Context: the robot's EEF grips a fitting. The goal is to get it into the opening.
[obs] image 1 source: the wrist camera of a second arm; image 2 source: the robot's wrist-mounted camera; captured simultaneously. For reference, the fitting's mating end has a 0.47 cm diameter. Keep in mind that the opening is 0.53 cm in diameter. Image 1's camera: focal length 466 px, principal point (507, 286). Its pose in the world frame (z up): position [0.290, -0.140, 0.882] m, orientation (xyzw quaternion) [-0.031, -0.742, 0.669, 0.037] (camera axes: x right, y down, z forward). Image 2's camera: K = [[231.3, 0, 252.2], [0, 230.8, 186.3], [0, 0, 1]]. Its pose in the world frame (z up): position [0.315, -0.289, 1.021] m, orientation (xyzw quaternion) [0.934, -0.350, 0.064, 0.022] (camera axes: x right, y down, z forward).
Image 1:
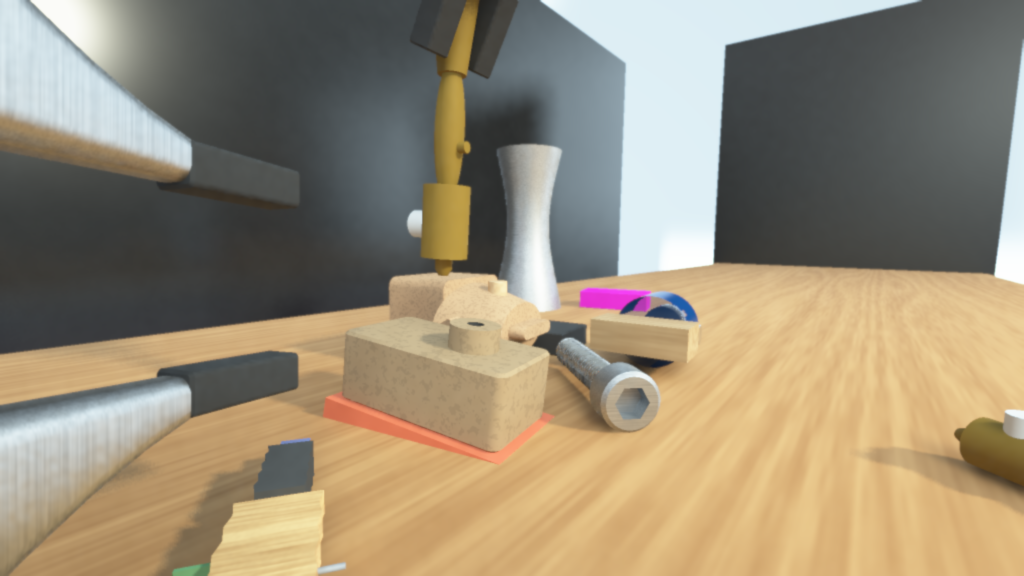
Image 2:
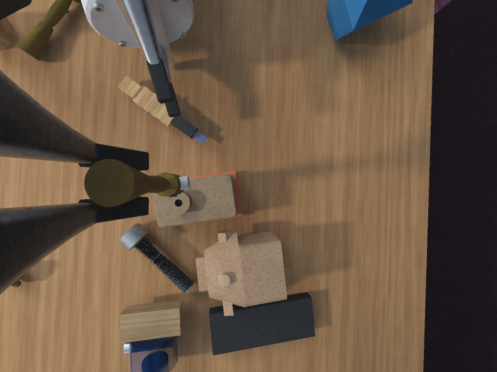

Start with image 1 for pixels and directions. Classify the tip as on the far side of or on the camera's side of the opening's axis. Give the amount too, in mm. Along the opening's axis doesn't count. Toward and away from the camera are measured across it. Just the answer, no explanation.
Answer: 7 mm to the camera's side

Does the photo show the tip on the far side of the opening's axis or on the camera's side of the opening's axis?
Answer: camera's side

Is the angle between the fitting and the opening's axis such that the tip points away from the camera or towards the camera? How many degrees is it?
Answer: 1 deg towards

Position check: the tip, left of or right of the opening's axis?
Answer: left

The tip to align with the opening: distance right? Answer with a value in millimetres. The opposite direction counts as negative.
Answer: 11

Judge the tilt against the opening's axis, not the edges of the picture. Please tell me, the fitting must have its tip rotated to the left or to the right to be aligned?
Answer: To the left.

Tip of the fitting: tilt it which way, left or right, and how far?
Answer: 2° to the left

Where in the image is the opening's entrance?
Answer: (475, 324)

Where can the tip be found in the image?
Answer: (443, 275)

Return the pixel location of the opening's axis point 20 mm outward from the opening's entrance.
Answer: (482, 257)

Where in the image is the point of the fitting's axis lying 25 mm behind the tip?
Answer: (447, 182)

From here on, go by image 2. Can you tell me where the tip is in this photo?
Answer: (176, 184)

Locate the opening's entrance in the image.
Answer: (178, 202)

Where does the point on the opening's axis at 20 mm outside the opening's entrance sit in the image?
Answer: (168, 205)

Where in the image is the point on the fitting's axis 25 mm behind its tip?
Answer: (164, 184)

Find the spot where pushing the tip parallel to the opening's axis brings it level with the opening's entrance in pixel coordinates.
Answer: (183, 184)

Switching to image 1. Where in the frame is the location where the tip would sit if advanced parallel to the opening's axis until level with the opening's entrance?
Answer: (438, 327)

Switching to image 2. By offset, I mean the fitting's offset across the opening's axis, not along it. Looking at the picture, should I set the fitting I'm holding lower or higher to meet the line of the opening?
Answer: lower

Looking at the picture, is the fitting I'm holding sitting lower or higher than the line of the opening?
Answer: higher

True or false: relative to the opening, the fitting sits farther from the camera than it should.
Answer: False

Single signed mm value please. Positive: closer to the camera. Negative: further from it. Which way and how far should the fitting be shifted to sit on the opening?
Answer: -5
